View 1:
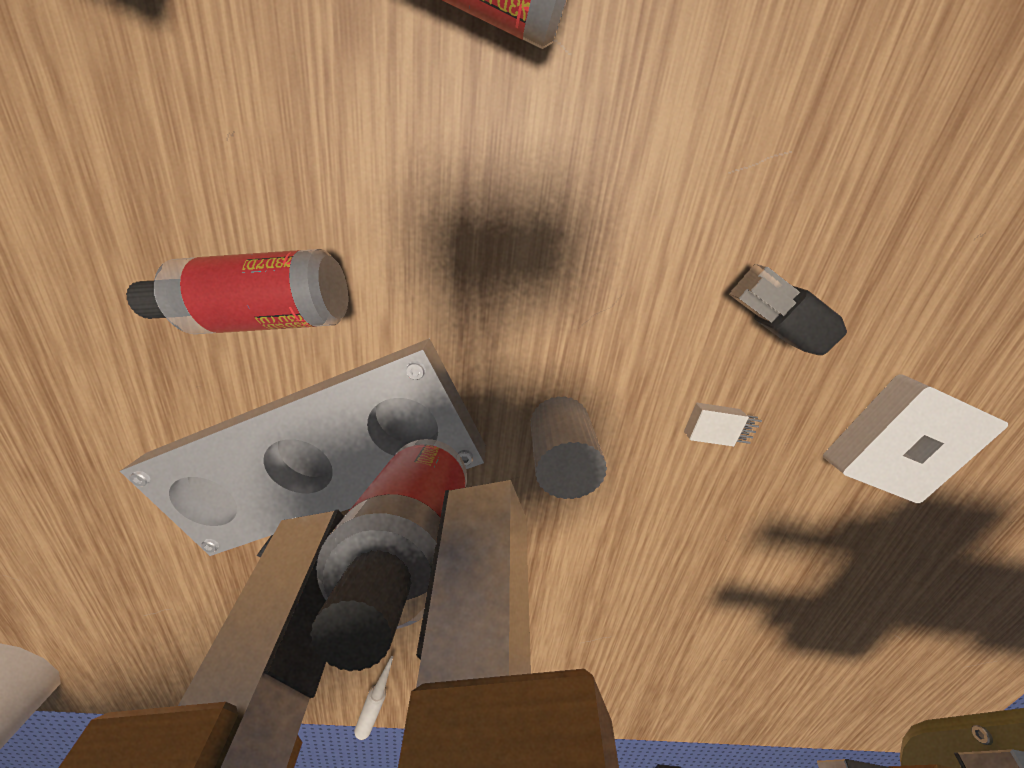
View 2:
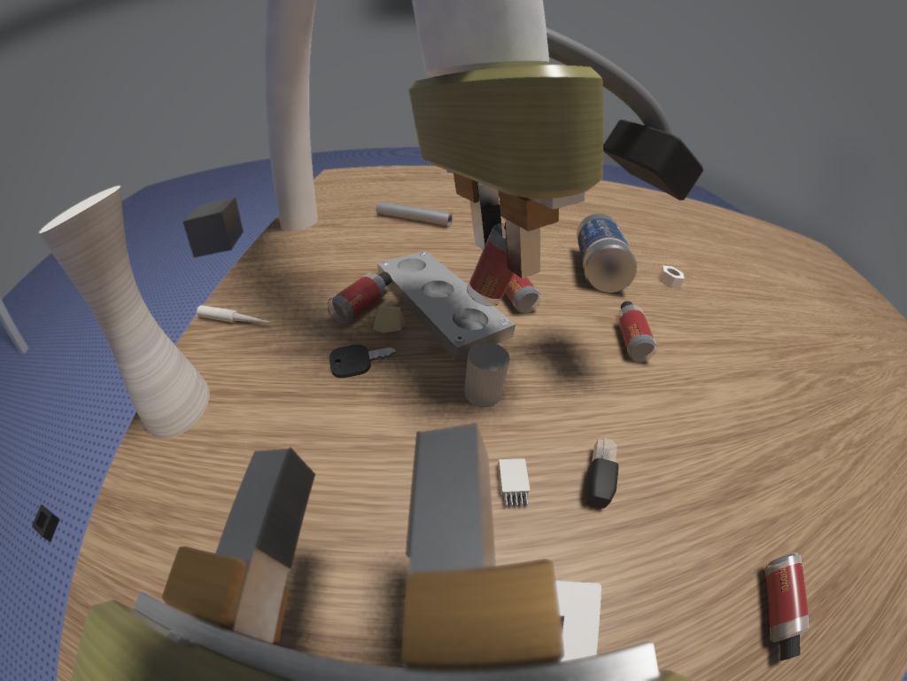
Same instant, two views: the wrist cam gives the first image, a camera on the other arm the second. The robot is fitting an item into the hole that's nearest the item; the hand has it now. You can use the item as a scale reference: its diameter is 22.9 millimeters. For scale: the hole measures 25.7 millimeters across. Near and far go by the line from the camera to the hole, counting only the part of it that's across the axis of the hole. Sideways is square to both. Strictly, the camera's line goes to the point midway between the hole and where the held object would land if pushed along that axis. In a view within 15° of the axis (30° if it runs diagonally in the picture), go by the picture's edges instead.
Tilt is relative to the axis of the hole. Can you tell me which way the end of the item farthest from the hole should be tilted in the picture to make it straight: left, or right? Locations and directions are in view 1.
Right
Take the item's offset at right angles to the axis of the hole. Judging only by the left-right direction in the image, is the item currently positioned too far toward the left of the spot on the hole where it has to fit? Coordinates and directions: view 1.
No
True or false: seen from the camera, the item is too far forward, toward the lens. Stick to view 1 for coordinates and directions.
True
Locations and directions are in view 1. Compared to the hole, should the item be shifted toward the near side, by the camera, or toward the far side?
Toward the far side, 7.7 mm.
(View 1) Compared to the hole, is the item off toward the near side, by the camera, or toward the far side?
Toward the near side, 7.7 mm.
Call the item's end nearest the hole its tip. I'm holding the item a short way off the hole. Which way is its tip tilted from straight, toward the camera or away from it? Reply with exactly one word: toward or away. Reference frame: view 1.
away
